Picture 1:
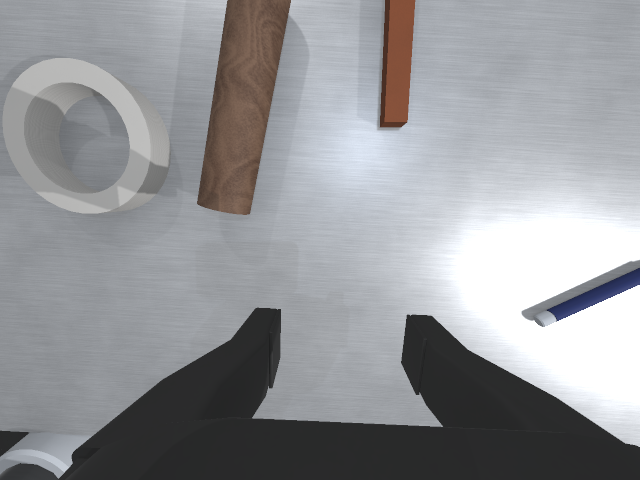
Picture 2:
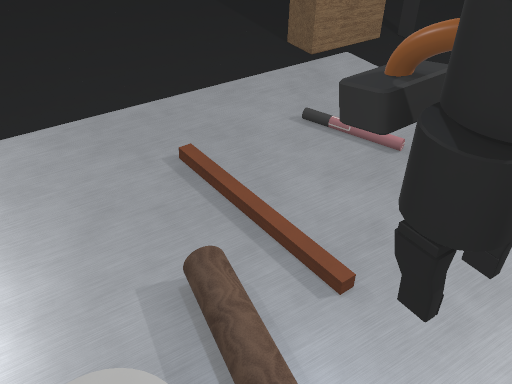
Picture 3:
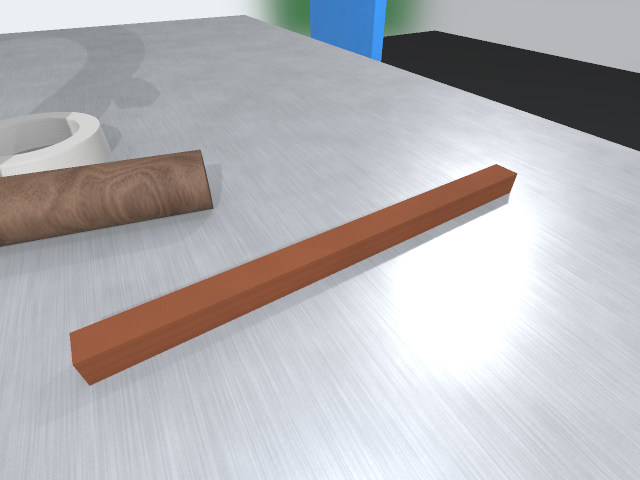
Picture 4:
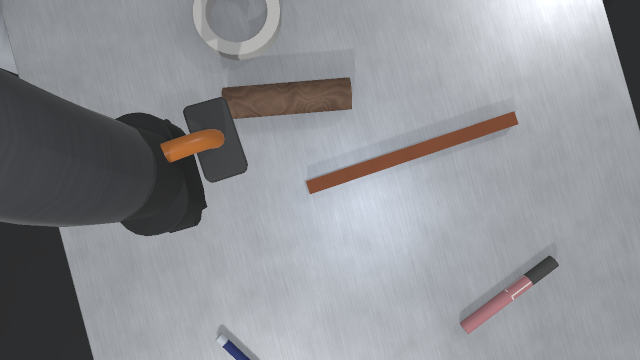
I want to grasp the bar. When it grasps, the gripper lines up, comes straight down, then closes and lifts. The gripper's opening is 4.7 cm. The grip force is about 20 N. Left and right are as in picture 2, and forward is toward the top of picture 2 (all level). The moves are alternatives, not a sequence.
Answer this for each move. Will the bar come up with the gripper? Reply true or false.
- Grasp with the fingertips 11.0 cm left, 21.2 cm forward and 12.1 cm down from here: true
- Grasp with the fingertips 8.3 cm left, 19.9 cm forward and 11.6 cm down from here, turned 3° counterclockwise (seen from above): true
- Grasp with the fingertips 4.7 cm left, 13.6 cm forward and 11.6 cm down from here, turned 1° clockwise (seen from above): true
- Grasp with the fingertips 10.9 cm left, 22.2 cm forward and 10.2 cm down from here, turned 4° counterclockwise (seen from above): false
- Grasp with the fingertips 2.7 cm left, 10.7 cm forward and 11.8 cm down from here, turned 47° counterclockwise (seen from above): false
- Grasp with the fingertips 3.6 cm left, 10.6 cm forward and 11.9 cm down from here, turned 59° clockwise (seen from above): false
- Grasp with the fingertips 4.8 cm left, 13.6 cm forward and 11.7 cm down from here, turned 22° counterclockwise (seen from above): true
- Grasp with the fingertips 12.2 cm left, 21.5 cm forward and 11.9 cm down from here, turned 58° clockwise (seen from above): false
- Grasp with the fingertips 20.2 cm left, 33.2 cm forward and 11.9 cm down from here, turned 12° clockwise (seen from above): false
